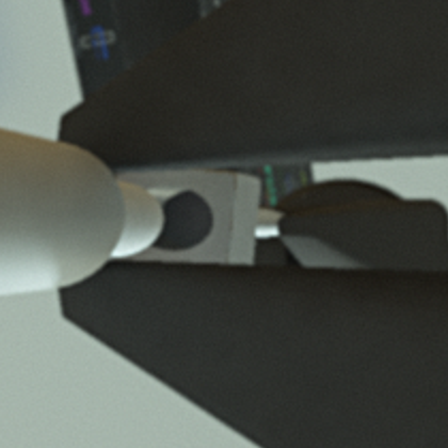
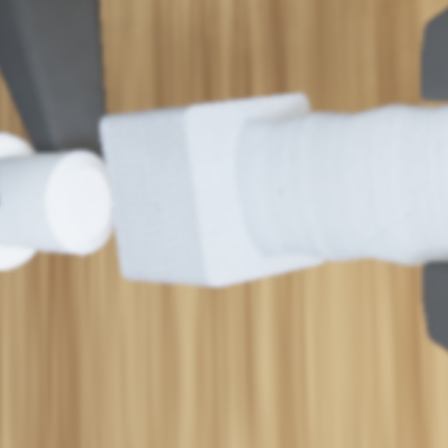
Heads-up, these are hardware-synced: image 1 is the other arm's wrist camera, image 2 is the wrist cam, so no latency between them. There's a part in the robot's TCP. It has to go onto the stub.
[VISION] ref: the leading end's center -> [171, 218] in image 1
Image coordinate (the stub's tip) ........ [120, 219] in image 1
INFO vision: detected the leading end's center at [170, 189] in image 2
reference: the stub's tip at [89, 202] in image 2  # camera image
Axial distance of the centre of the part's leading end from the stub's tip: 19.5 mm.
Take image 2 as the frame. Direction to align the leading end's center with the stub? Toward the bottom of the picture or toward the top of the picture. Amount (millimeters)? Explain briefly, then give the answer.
Leading end at [170, 189], stub at [89, 202]
Gap along the axis ≈ 19.5 mm
Pushed straight on, it lands at [92, 189]
Its miss has a component of 13.1 px toward the top of the picture
Scale that way ≈ 8.01 px/mm
Offset = 13.1 / 8.01 = 1.6 mm
Answer: 1.6 mm down
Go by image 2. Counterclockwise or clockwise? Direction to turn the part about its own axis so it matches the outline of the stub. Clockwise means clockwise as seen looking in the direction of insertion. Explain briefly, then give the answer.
Across its leading end, its midline runs from [159, 109] to [181, 268]
Matched to the stub, that would run from [168, 109] to [172, 269]
So it's rolled about 8° counterclockwise
Answer: Clockwise
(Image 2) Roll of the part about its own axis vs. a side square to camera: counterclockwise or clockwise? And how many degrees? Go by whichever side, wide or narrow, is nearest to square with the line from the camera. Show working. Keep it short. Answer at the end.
Across its leading end, its midline runs from [159, 109] to [181, 268]
Square to the camera, that would run from [168, 109] to [172, 269]
So it's rolled about 7° counterclockwise
Answer: 7° counterclockwise
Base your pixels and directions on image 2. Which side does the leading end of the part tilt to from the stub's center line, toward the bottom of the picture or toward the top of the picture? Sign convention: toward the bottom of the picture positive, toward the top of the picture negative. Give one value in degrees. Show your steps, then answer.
Leading end at [170, 189]
30 mm back along its center line: [324, 186]
If it were straight, that would be at [322, 189]
The difference has a component of 2.5 px toward the top of the picture
At about 10.15 px/mm, that's 2.5 / 10.15 = 0.2 mm
Its rear end leans asin(0.2 / 30) = 0° that way
Answer: 0
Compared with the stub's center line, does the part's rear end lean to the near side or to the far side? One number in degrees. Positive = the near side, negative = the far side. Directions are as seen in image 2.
0
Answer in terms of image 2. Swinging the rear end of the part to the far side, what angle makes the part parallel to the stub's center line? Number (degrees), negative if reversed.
0
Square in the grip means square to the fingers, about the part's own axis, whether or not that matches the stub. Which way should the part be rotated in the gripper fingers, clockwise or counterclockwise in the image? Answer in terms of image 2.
Clockwise
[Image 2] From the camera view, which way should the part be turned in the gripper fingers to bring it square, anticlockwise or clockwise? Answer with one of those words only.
clockwise
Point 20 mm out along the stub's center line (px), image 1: [161, 221]
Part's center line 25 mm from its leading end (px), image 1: [210, 219]
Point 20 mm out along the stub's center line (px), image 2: [169, 203]
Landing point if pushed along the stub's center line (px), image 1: [132, 215]
